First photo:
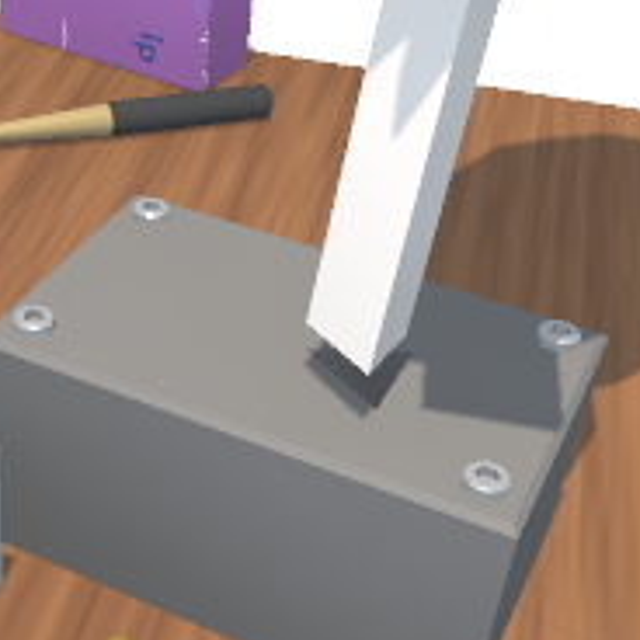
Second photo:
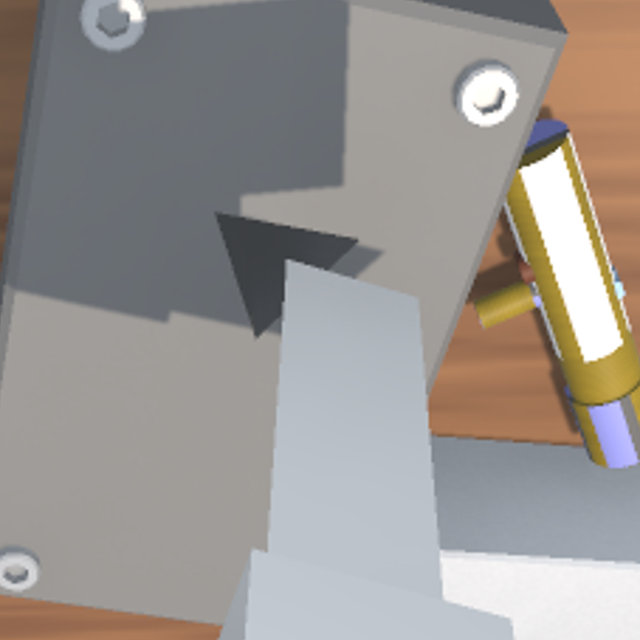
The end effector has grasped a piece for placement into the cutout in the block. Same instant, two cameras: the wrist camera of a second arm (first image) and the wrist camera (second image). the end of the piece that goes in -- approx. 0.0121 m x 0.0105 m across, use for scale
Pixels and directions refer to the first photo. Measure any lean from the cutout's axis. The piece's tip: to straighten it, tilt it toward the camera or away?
Away, by 6°.

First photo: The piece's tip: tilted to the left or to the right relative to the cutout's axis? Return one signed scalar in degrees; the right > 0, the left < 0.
-4

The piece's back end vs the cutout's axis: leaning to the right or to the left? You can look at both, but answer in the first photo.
Right

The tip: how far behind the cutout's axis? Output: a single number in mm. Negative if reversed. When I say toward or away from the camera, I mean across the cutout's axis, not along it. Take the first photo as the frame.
-5.1
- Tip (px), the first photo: x=360, y=343
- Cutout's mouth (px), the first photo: x=365, y=369
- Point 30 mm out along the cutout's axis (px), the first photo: x=404, y=152
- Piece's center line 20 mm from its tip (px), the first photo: x=400, y=188
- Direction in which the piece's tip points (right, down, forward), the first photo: [-0.12, 0.84, 0.53]
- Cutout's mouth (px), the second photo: x=276, y=265
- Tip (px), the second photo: x=339, y=313
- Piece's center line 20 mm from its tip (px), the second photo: x=339, y=429
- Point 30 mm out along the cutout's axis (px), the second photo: x=307, y=455
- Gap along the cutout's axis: 7.2 mm
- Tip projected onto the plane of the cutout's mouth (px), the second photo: x=331, y=273
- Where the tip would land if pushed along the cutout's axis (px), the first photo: x=351, y=392

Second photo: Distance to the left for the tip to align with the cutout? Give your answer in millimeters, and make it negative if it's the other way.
+4.8
